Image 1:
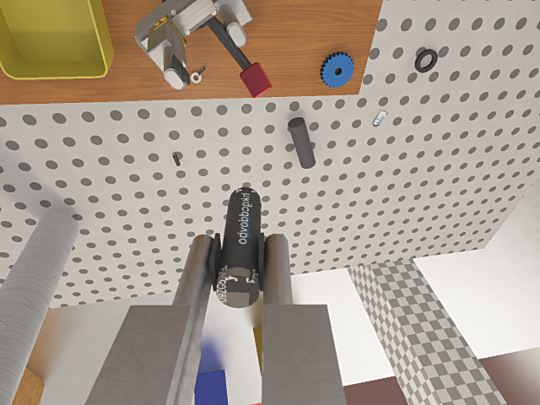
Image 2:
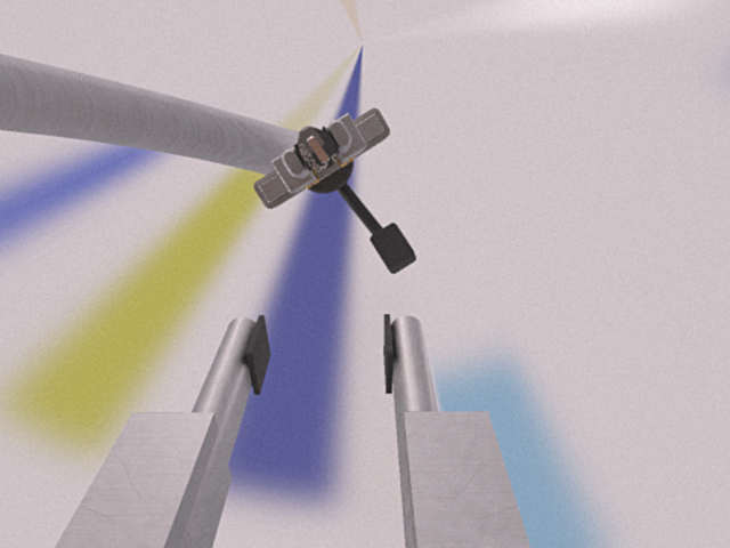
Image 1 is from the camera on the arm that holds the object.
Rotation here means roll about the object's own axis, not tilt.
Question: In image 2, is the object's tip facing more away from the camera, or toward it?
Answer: toward
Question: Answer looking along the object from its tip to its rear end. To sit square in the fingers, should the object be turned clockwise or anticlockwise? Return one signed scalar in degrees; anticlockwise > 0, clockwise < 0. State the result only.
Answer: -4.3
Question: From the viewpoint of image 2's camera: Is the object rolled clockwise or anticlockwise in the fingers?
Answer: anticlockwise
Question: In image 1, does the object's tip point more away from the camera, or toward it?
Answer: away
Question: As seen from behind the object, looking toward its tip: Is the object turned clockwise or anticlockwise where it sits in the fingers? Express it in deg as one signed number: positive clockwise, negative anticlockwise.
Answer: +4.3
